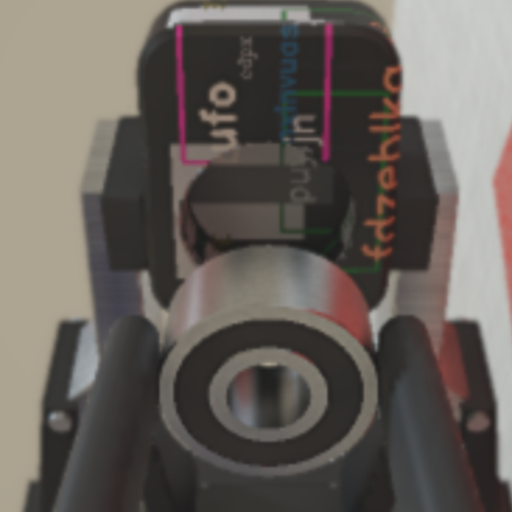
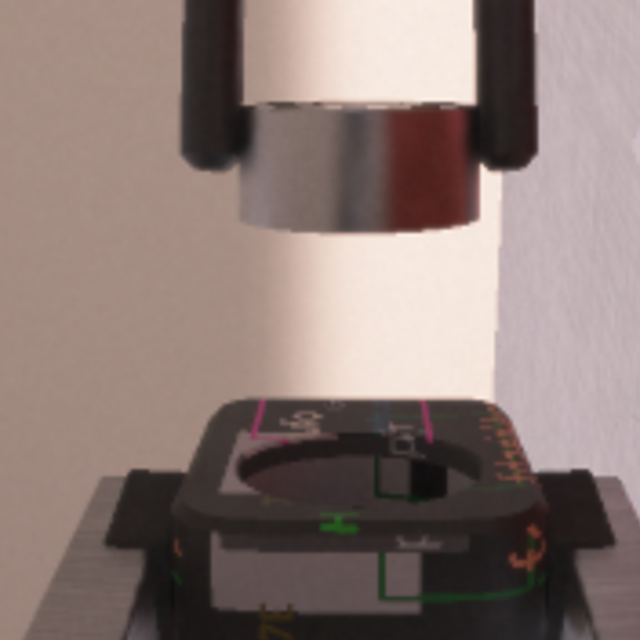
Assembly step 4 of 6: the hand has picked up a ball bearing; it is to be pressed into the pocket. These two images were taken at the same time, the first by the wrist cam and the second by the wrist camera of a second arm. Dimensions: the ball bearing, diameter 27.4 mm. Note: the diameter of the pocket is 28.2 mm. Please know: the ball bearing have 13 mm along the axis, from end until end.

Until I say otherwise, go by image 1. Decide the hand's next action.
It's lined up and straight, so slide it straight in.
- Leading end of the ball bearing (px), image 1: [268, 334]
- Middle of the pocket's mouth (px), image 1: [268, 224]
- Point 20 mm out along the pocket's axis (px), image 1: [268, 293]
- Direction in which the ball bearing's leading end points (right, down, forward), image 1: [0.00, -0.45, 0.89]
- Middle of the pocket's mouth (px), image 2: [359, 466]
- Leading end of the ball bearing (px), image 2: [359, 218]
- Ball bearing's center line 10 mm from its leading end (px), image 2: [358, 132]
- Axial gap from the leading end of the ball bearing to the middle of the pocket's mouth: 30.0 mm
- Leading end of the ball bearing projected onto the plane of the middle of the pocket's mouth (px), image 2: [359, 466]
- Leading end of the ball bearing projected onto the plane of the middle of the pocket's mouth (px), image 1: [268, 225]
